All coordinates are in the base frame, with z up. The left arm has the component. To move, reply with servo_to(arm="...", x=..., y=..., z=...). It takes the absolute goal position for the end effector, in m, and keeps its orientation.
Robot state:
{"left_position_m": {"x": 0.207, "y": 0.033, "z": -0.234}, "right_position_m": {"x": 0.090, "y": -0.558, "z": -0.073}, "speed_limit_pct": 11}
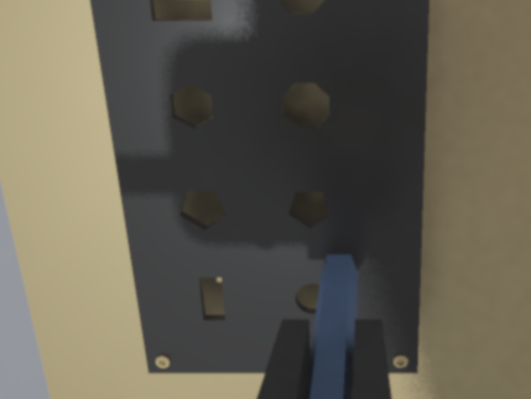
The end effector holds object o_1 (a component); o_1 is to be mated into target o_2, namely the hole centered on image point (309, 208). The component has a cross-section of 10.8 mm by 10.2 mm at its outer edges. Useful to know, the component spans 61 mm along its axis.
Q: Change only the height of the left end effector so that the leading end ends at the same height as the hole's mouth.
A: servo_to(arm="left", x=0.207, y=0.033, z=-0.236)

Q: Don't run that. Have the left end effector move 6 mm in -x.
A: servo_to(arm="left", x=0.201, y=0.033, z=-0.234)
